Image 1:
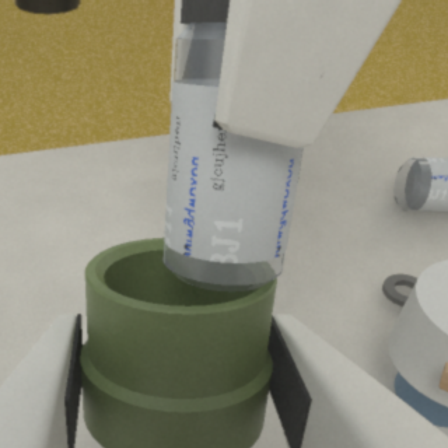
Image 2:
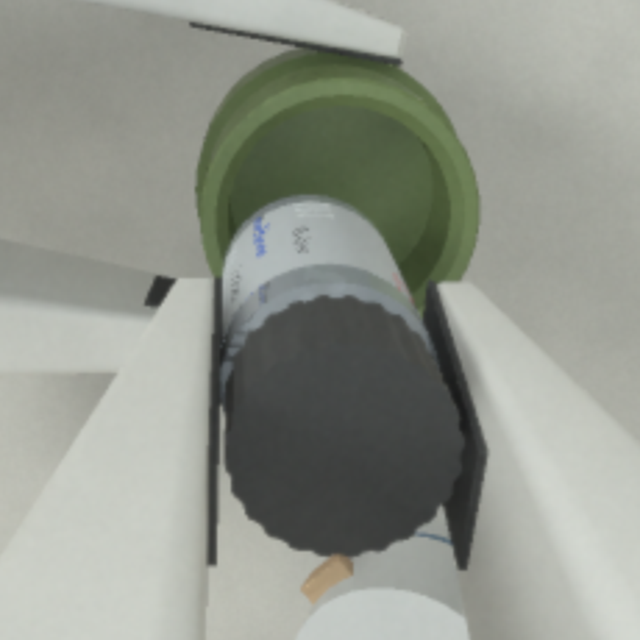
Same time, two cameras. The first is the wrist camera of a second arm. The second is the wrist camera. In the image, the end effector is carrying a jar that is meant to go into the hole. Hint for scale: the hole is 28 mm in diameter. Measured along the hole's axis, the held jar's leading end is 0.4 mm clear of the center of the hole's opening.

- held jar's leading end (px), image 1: (221, 272)
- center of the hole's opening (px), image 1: (179, 268)
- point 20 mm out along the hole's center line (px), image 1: (185, 156)
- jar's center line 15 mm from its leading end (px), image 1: (230, 187)
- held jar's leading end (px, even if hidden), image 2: (305, 272)
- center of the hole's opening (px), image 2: (339, 221)
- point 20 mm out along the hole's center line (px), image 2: (353, 264)
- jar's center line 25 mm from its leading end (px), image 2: (320, 343)
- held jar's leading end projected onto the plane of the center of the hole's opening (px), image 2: (305, 271)
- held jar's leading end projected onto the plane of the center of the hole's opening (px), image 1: (221, 274)
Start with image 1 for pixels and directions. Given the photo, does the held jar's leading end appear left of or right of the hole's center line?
right
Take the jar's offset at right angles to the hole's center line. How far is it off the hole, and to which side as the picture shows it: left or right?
7.5 mm to the right
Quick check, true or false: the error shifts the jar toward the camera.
True
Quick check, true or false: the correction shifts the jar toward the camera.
False
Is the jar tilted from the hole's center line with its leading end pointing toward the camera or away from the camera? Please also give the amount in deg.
toward, 1°
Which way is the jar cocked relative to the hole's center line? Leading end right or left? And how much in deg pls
left, 1°
